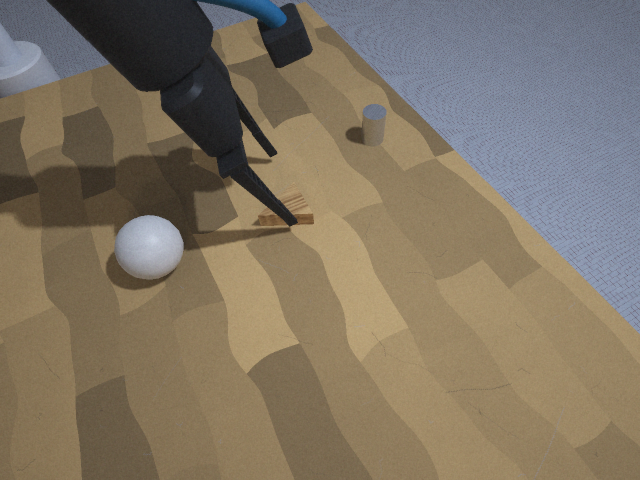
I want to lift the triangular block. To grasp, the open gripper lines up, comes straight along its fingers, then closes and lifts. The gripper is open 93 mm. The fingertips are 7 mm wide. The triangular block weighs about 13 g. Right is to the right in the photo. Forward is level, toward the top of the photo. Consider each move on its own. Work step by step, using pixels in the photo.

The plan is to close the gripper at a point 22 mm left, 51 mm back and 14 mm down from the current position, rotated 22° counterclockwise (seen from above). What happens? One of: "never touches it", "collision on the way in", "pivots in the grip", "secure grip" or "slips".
Open fingertips: [236, 207] and [286, 266]
Their height above the table: -1 mm
Way in: a finger hits the table at [232, 208].
Answer: collision on the way in

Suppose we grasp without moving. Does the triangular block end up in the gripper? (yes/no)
Open fingertips: [274, 156] and [292, 221]
Their height above the table: 13 mm
Way in: clear.
The fingers overlap it by 7 mm from their tips.
Width at the pads: 38 mm
Once gripped, the pads press on it about 25° from head-on.
Weight: about 13 g
Center of mass: [289, 208]
The pads can hold that.
Answer: yes
